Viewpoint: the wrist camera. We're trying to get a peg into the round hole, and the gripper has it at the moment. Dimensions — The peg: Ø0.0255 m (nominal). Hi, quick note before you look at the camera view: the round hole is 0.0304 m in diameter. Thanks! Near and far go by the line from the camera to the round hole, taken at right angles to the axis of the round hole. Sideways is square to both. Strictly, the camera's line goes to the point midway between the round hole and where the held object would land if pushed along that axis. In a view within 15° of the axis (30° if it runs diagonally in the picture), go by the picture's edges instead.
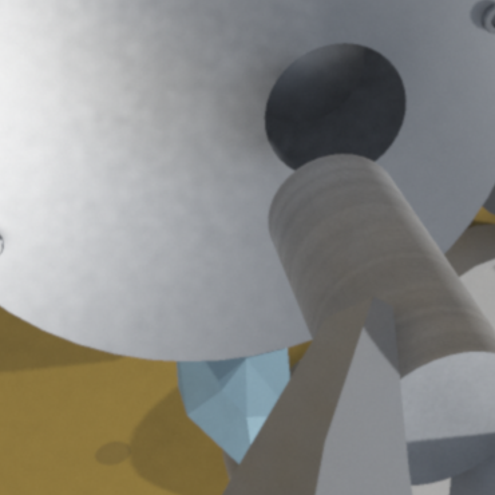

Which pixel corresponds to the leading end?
[334, 214]
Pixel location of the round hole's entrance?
[337, 114]
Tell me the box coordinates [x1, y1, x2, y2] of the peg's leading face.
[267, 154, 397, 268]
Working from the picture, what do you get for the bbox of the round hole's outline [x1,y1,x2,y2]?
[264, 43, 405, 178]
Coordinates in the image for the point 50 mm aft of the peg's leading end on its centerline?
[432, 394]
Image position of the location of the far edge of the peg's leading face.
[363, 257]
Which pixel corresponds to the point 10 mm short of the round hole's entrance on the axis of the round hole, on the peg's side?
[353, 137]
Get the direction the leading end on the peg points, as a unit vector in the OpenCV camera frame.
[-0.37, -0.57, 0.73]
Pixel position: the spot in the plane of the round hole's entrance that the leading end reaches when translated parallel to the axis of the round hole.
[303, 158]
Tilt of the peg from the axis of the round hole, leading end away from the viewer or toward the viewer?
away
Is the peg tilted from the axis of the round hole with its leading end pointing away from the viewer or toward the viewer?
away
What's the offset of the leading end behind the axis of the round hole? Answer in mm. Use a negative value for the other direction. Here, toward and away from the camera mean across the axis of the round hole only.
+4.7
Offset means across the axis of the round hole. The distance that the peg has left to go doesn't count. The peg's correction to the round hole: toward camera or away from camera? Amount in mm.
Toward camera, 4.7 mm.
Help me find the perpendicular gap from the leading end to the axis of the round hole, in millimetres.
11.9 mm
